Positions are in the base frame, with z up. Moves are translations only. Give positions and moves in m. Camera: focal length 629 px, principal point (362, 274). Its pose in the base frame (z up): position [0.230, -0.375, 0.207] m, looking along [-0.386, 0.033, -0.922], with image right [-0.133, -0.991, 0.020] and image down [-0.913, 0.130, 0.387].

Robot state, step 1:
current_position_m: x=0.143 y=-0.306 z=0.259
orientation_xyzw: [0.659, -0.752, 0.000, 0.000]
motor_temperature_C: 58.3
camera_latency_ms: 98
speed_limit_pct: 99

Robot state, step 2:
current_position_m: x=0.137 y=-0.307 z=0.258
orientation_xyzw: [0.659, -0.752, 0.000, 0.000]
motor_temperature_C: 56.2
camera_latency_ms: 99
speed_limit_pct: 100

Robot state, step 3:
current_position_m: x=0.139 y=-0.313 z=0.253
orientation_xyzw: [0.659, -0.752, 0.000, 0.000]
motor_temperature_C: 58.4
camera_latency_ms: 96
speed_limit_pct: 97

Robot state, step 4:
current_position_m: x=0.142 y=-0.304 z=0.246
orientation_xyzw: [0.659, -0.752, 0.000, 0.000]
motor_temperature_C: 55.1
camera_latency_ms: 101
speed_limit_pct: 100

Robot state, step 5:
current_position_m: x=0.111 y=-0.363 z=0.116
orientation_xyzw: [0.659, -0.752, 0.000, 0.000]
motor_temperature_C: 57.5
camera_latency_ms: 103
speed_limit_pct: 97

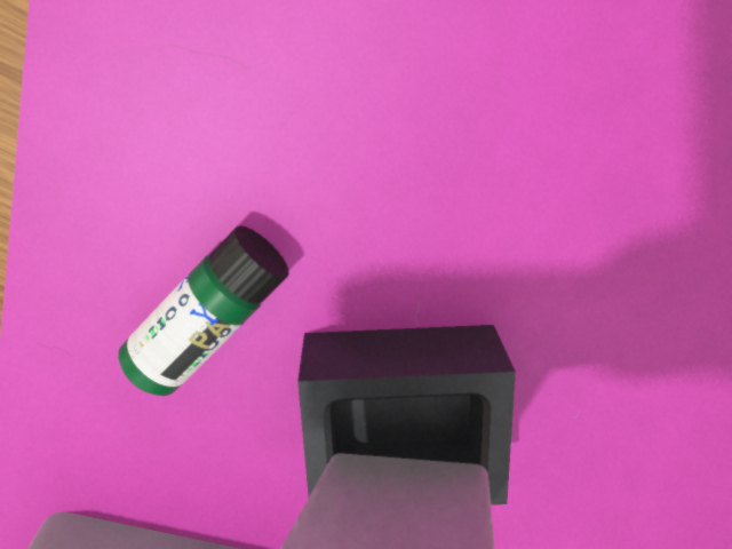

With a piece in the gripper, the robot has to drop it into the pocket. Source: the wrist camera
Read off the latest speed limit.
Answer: 97%
